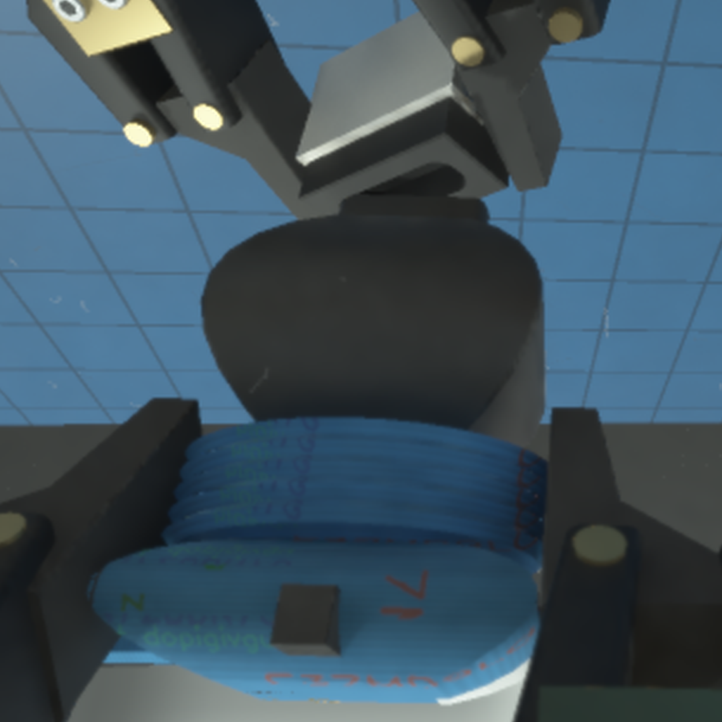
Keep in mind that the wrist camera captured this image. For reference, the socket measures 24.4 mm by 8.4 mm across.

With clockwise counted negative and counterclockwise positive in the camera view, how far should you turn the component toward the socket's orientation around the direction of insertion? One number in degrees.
+34°

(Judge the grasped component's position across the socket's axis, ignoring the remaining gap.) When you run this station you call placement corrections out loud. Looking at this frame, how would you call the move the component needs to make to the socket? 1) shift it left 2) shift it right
1

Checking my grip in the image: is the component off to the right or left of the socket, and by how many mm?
Right, 3 mm

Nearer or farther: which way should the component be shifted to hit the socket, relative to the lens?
Farther

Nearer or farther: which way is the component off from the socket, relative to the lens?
Nearer
